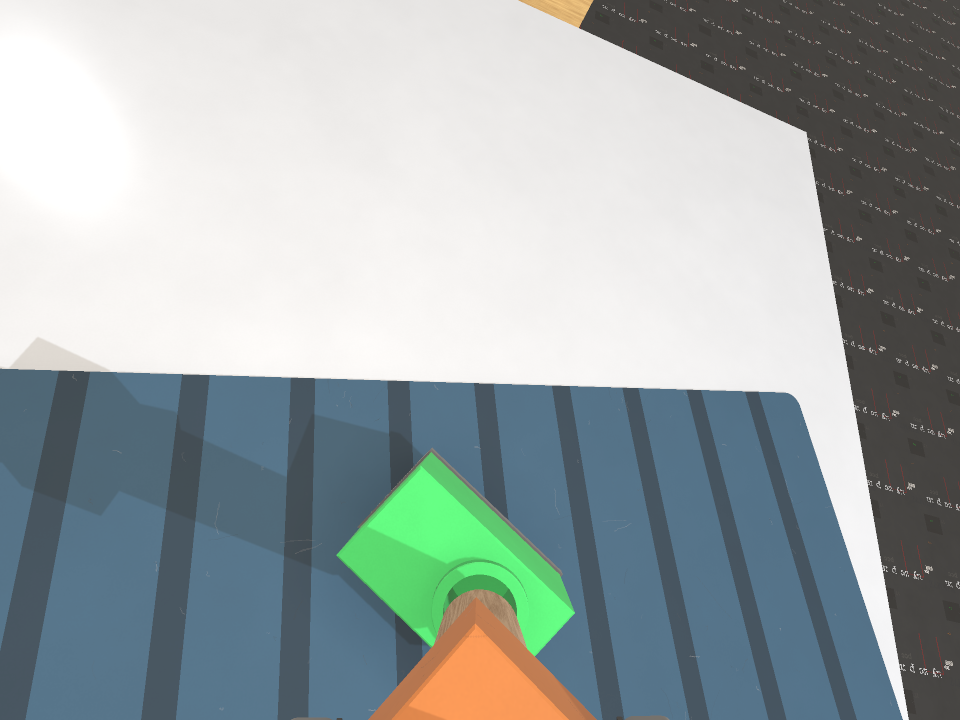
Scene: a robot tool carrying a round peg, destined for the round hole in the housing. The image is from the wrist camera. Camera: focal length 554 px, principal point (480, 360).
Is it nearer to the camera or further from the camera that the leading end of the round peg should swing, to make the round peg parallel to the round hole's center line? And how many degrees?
Nearer, 12°
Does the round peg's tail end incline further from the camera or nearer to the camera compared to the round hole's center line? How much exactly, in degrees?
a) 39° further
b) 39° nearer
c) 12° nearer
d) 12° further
c
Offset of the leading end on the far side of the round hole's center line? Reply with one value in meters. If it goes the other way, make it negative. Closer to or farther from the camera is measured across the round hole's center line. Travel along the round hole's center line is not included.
0.0001
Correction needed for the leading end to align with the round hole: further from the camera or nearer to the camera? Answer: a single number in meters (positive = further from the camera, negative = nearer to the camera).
-0.0001
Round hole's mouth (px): (479, 612)
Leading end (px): (479, 631)
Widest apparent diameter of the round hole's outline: 75 px
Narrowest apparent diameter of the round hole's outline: 73 px
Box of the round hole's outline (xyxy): [443, 574, 516, 649]
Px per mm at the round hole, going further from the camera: 2.5
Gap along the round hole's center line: 0.0176 m
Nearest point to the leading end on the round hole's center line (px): (479, 631)
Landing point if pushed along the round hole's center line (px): (480, 612)
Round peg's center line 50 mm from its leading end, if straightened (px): (478, 712)
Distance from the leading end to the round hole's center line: 0.0001 m
